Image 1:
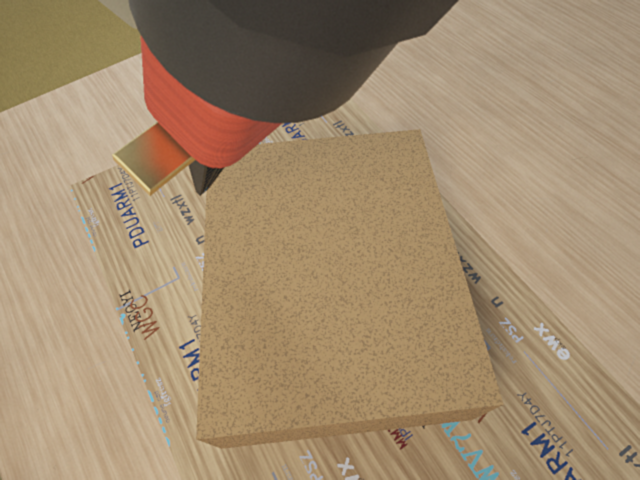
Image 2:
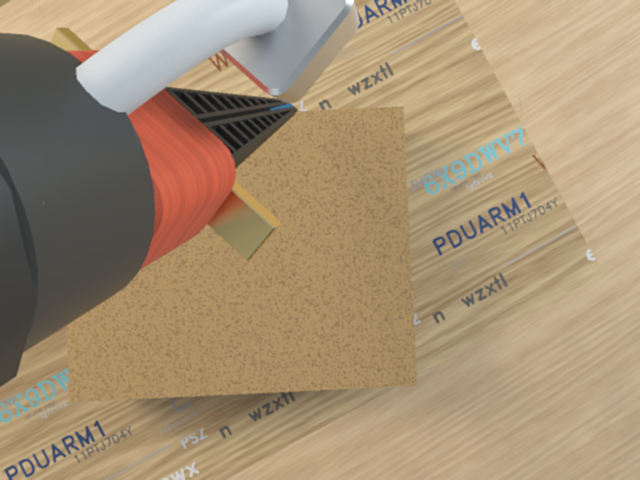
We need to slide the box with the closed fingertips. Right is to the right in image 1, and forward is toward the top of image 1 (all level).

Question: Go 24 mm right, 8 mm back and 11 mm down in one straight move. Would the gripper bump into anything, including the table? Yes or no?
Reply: No
